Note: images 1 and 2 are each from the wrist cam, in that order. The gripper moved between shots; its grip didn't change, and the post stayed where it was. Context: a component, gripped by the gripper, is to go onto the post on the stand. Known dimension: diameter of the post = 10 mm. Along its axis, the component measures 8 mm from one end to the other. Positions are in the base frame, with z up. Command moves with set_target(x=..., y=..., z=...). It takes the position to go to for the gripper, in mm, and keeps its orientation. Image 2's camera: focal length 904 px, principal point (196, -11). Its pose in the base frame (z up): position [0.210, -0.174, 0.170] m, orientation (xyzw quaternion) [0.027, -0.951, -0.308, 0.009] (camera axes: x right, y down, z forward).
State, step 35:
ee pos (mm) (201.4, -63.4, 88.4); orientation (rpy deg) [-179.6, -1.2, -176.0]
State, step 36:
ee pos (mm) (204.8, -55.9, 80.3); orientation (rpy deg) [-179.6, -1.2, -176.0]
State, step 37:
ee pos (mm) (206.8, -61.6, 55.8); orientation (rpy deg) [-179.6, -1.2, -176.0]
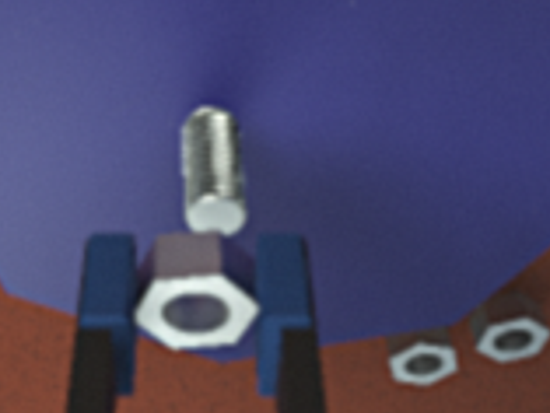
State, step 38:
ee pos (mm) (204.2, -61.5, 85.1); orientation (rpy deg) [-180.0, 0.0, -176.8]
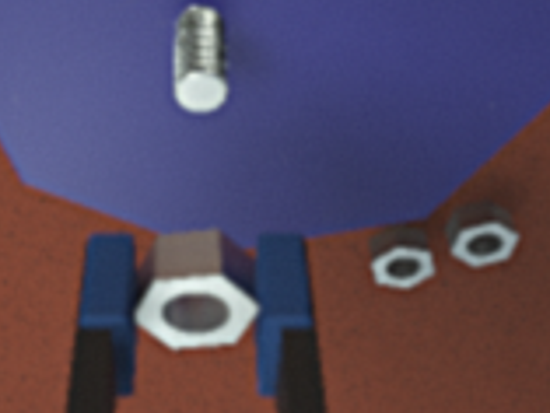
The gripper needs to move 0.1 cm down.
set_target(x=204.2, y=-61.5, z=84.1)

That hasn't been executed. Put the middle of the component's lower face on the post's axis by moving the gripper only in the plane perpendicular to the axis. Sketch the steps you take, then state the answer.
Now at (204.2, -61.5, 85.1)
Move by (-0.9, 0.5, 0.0)
x: 204.2 - 0.9 = 203.3
y: -61.5 + 0.5 = -61.0
z: 85.1 + 0.0 = 85.1
So: set_target(x=203.3, y=-61.0, z=85.1)

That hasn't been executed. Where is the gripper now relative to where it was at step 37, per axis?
(-2.6, 0.1, 29.3)

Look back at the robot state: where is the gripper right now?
(204.2, -61.5, 85.1)
